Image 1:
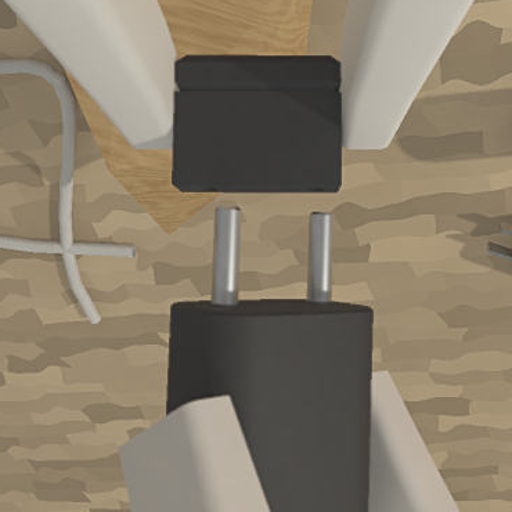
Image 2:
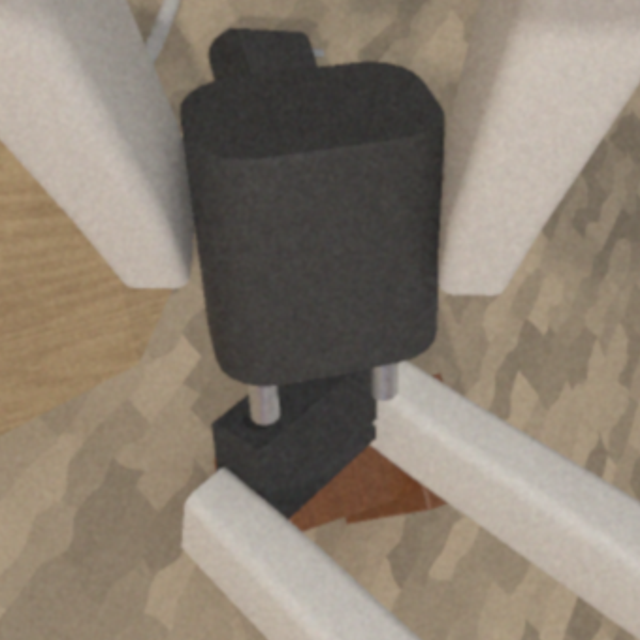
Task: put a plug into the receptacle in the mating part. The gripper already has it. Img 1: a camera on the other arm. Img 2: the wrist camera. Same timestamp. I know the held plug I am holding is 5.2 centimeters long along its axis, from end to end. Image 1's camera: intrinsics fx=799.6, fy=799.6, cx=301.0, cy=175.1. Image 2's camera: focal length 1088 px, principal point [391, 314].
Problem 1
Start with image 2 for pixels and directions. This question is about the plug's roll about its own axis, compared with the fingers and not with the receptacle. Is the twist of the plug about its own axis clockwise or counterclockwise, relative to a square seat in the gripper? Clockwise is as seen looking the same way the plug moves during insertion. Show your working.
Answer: Across its tip, its midline runs from [252, 419] to [396, 391]
Square in the fingers, that would run from [251, 405] to [399, 405]
So it's rolled about 16° counterclockwise
Answer: Counterclockwise
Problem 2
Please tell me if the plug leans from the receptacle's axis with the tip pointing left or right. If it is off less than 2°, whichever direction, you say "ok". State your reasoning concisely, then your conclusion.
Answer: Tip at [325, 405]
50 mm back along its center line: [312, 119]
If it were straight, that would be at [320, 131]
The difference has a component of 8.1 px left
At about 7.91 px/mm, that's 8.1 / 7.91 = 1.0 mm
Its rear end leans asin(1.0 / 50) = 1° that way, so its tip points right
Answer: ok
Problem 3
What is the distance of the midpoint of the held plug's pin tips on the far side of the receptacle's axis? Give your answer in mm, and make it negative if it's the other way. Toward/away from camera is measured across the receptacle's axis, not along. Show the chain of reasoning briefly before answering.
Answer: Image 2: tip at [325, 405], receptacle at [297, 385]
Image 1: tip at [276, 209], receptacle at [258, 189]
Let g be the gap along the axis, d the offset away from image 2's camera, and s the offset to the right in image 2
s ≈ 4.3 mm
In image 2 it looks -3.2 mm out along the axis: 0.7 g + 0.71 d - 0.01 s = -3.2
In image 1 it looks 3.3 mm out along the axis: 0.99 g + 0.08 d - 0.08 s = 3.3
Solving: g = 4.4 mm, d = -8.8 mm
Answer: -8.8
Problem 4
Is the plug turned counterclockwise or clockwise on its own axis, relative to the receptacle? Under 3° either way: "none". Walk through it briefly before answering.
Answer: Across its tip, its midline runs from [252, 419] to [396, 391]
Matched to the receptacle, that would run from [274, 447] to [372, 366]
So it's rolled about 36° clockwise
Answer: Clockwise
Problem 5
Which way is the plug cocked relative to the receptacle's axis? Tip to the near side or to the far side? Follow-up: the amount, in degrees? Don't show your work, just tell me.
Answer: 3° to the near side
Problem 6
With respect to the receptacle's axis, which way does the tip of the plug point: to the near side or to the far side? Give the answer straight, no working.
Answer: Near side
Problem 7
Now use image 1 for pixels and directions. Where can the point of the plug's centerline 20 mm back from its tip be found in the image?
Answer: [272, 330]
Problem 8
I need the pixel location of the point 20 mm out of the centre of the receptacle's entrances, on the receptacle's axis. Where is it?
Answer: [257, 302]
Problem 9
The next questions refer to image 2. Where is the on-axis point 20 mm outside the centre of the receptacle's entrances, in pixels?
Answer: [294, 293]
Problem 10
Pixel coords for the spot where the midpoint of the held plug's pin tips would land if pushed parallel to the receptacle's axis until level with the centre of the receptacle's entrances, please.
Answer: [325, 424]
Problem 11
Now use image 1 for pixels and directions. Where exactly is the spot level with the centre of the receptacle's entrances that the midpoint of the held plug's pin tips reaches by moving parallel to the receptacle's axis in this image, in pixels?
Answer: [277, 183]
